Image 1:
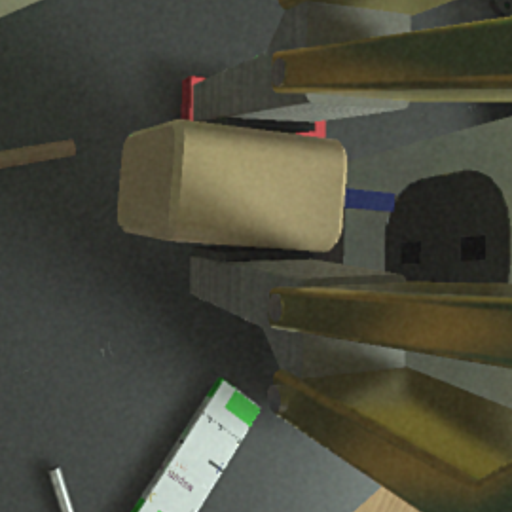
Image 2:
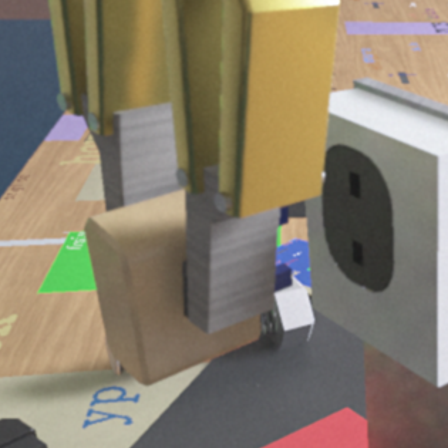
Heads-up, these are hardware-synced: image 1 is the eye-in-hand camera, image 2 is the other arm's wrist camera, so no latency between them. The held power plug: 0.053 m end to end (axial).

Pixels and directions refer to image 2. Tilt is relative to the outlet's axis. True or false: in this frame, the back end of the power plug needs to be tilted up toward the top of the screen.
True
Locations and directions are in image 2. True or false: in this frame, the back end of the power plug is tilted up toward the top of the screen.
False
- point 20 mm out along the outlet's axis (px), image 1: (367, 244)
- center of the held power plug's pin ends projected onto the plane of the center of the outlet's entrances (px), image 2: (336, 228)
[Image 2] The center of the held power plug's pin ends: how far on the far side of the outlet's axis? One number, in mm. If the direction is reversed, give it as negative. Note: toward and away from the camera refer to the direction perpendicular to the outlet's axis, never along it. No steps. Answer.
12
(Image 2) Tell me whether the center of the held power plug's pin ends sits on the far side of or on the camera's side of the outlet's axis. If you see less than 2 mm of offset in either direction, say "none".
far side
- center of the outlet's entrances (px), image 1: (440, 250)
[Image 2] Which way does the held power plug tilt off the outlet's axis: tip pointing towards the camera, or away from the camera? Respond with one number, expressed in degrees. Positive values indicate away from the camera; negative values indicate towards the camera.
-1
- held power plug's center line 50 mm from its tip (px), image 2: (123, 303)
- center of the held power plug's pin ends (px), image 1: (362, 201)
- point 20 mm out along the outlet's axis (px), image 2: (298, 237)
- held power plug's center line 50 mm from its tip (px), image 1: (154, 181)
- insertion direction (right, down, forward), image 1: [0.91, 0.09, 0.40]
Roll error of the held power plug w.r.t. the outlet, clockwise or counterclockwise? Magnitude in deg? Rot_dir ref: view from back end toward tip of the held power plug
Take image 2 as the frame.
clockwise, 7 degrees
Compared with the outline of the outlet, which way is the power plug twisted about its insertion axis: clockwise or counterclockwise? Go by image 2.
It's twisted clockwise.
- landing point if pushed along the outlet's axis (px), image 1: (423, 208)
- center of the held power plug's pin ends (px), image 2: (287, 243)
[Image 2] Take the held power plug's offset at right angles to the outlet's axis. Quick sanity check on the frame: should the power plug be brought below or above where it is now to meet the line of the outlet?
Above
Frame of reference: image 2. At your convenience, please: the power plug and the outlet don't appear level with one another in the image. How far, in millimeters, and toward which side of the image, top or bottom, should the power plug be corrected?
Toward the top, 1 mm
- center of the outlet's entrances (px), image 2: (356, 219)
